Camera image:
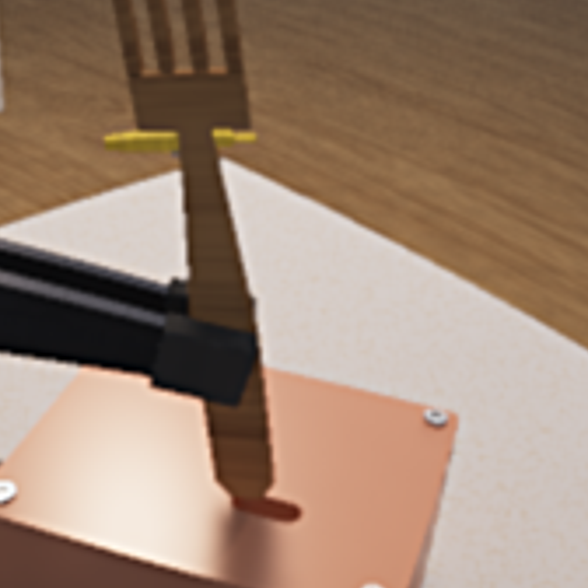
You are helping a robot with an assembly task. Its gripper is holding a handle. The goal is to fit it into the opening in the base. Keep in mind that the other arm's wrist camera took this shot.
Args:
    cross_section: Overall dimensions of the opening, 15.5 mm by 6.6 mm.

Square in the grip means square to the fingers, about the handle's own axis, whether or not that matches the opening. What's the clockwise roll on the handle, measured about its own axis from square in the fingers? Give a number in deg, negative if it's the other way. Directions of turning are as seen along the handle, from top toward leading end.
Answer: 12

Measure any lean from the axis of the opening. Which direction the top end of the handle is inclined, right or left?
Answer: It is inclined to the left.

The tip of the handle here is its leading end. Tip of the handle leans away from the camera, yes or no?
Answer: Yes

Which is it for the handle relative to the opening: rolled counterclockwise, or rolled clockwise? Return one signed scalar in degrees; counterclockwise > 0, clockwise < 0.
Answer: 7

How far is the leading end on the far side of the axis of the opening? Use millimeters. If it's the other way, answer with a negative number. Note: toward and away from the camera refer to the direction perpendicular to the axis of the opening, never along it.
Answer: 1
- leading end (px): (246, 494)
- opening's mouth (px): (266, 506)
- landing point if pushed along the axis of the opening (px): (246, 501)
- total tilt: 8 degrees
